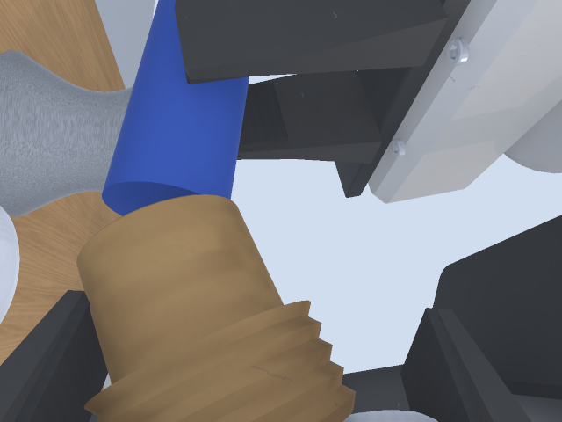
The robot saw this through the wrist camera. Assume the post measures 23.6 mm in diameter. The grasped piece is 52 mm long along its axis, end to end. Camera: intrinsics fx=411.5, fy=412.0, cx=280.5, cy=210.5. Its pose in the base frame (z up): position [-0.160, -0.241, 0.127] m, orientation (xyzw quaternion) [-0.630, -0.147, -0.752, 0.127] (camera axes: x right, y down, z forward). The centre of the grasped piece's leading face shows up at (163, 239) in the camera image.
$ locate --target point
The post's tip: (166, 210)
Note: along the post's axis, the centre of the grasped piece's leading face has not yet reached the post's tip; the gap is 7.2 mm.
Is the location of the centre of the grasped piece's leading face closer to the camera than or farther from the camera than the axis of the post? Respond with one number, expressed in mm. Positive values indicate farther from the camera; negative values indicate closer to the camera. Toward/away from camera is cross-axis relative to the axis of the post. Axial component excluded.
-4.4
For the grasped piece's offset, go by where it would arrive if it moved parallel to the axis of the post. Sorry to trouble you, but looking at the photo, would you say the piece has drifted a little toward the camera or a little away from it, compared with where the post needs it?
toward
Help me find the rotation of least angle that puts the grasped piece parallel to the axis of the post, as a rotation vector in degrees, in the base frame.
[30, 0, 5]
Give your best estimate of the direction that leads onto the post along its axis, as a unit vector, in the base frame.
[0.00, 1.00, 0.10]
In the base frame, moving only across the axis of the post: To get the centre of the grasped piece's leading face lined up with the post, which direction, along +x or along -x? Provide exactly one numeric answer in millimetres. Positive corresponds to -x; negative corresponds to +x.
-4.3
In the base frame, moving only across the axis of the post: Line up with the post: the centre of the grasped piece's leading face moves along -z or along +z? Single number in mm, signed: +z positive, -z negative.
-1.2
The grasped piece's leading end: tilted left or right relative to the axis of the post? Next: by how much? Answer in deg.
29 degrees left
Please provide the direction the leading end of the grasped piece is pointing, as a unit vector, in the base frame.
[0.08, 0.91, -0.42]
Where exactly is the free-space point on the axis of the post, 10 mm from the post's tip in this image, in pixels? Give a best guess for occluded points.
(155, 260)
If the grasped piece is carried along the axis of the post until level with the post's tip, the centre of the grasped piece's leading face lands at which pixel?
(171, 202)
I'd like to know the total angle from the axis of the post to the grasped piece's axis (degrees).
31
